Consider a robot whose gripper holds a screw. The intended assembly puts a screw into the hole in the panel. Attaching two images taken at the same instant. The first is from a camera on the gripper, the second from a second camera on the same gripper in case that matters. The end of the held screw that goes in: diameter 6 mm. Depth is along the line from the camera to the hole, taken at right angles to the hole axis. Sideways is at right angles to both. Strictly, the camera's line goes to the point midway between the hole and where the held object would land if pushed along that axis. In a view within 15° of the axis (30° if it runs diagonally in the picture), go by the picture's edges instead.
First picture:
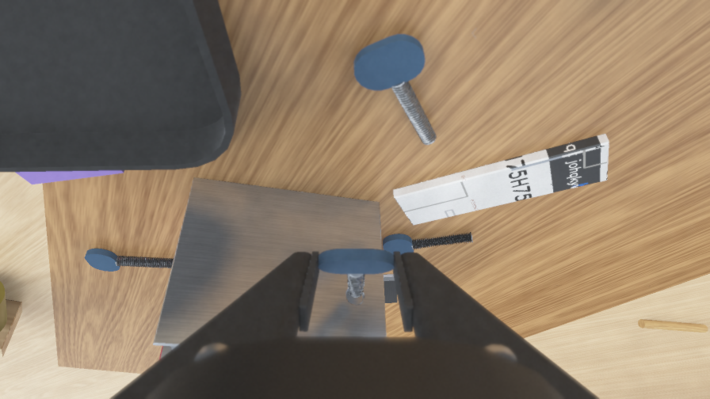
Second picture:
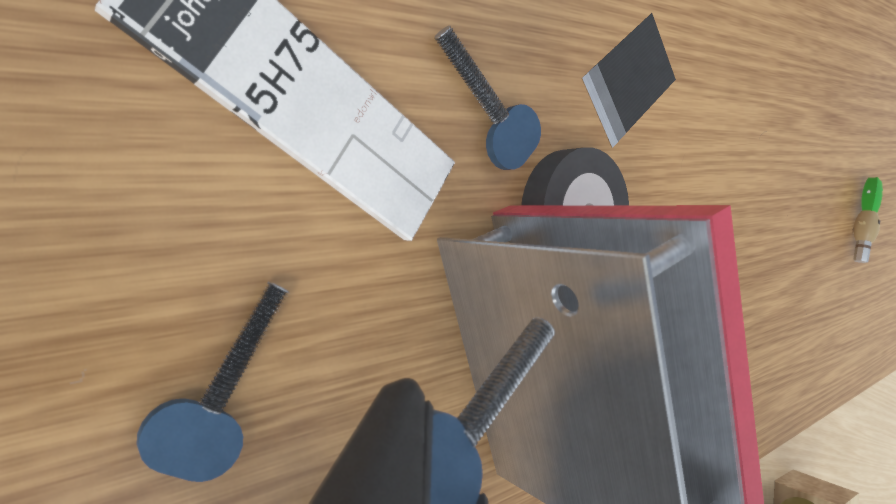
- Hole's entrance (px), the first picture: (355, 295)
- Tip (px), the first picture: (356, 289)
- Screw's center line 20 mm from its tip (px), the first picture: (356, 277)
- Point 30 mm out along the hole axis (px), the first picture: (376, 263)
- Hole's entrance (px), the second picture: (564, 300)
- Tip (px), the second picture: (542, 327)
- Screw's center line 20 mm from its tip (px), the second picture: (494, 392)
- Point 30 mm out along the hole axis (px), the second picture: (465, 357)
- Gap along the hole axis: 9.7 mm
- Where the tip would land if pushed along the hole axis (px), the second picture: (571, 309)
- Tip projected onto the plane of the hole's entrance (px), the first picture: (349, 299)
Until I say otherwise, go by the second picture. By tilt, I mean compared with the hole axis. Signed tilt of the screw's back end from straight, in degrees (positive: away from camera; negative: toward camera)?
-2°
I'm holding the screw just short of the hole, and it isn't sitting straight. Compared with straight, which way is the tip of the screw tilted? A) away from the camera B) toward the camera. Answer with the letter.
A
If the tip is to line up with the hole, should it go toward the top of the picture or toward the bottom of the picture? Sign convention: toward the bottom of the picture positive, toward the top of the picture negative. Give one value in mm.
-2.7
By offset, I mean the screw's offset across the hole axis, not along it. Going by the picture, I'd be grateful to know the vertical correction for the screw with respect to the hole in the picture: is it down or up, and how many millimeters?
Up, 2.7 mm
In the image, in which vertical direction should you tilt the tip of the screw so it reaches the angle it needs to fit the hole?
Down
